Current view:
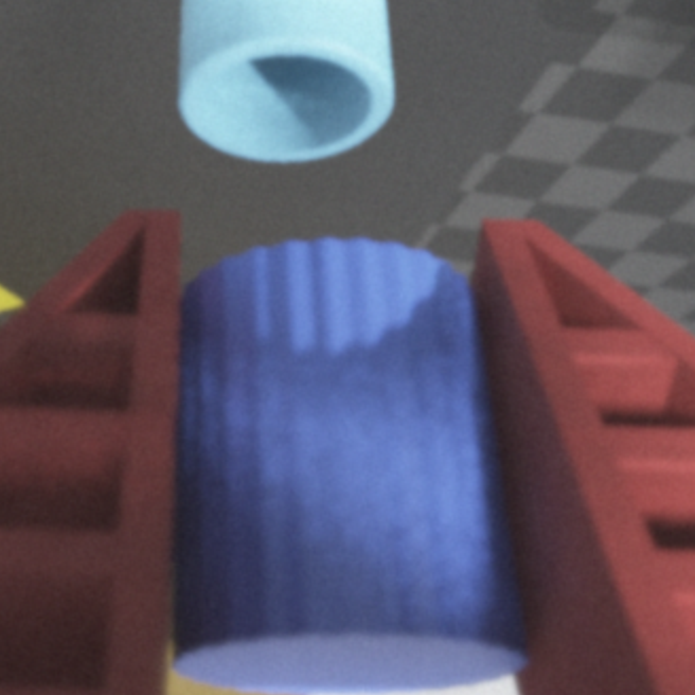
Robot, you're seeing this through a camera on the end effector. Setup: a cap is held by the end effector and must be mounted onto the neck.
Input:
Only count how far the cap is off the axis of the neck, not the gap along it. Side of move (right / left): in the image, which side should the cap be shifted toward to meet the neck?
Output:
Left

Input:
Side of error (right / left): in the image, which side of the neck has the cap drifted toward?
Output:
Right

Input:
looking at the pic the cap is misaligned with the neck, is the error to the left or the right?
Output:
to the right

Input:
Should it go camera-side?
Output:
Yes.

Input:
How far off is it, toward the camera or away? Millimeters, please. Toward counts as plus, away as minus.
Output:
-9.6 mm

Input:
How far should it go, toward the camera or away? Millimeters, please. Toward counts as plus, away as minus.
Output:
+9.6 mm
